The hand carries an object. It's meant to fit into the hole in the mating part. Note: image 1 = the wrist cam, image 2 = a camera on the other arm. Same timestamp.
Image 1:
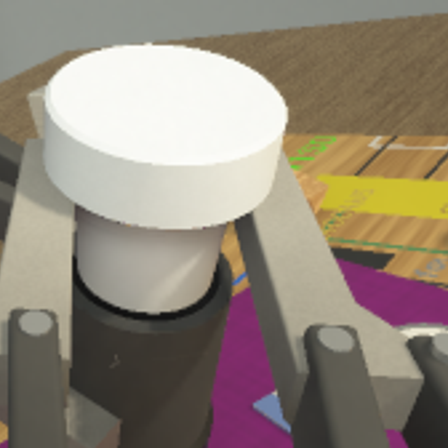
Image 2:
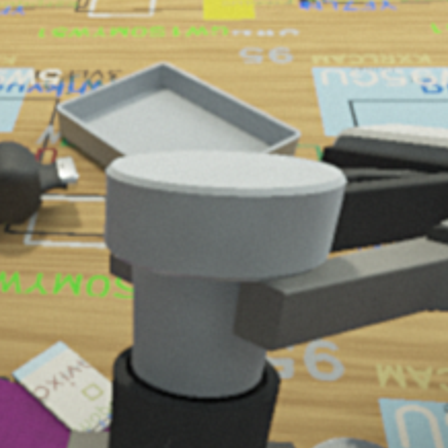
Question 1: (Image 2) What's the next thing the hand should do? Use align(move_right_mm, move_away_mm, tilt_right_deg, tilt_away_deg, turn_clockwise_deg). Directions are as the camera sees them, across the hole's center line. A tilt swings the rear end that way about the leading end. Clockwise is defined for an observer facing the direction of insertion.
align(0.0, 0.0, 0, 0, 0)
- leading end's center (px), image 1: (143, 264)
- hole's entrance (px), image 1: (143, 266)
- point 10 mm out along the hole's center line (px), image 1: (147, 229)
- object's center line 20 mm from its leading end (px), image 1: (152, 186)
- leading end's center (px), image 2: (195, 365)
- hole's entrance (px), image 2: (195, 368)
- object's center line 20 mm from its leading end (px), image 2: (207, 276)
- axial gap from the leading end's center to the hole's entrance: 0.7 mm
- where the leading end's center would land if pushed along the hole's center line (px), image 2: (195, 368)
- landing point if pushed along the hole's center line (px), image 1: (143, 266)
